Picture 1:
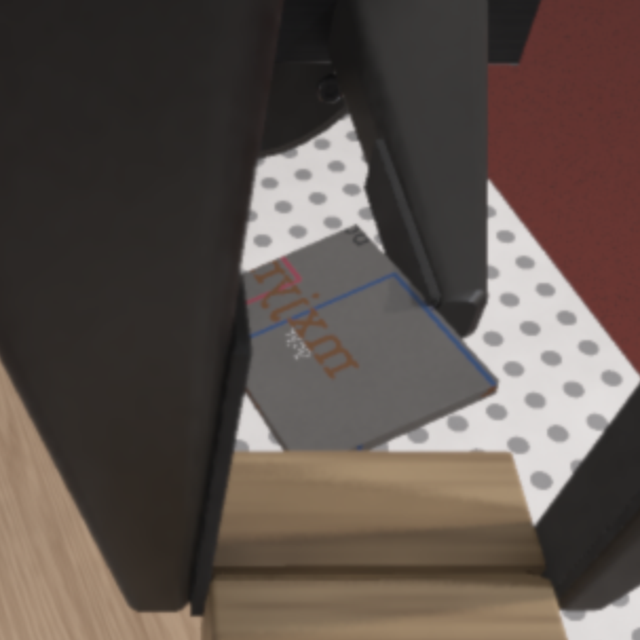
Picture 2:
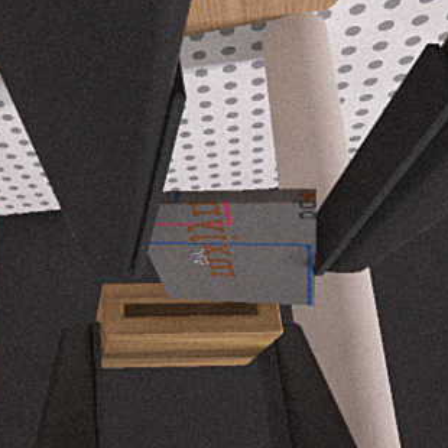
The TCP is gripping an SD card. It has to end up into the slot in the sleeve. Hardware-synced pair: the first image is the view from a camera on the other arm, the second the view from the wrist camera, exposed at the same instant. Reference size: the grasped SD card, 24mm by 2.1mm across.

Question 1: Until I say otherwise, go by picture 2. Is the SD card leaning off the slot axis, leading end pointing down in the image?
yes
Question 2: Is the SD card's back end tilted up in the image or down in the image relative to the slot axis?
up
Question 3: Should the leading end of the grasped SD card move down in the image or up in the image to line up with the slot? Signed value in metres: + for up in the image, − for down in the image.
+0.0001
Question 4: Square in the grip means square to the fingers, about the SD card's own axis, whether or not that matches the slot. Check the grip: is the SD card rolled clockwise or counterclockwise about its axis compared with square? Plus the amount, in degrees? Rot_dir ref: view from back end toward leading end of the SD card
clockwise, 13.1 degrees
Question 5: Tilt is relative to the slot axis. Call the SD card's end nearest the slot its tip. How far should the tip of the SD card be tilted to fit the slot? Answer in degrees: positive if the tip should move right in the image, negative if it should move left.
-20.1°
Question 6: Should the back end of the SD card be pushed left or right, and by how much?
Right, 20.1°
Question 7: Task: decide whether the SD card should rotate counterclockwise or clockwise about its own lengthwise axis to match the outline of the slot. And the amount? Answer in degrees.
counterclockwise, 12.2 degrees
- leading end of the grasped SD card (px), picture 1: (401, 431)
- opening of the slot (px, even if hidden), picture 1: (346, 478)
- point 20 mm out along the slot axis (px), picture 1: (322, 342)
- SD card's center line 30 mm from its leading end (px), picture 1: (279, 274)
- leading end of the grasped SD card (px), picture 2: (239, 296)
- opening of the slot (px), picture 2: (191, 308)
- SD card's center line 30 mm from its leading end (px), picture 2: (217, 204)
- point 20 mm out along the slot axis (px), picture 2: (218, 264)
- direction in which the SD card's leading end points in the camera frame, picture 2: [0.32, 0.47, 0.82]
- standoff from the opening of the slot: 0.0062 m
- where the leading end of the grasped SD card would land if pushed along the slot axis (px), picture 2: (229, 308)
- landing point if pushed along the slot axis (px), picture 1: (411, 477)
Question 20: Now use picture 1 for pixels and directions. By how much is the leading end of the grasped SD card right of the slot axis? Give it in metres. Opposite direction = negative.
+0.0066
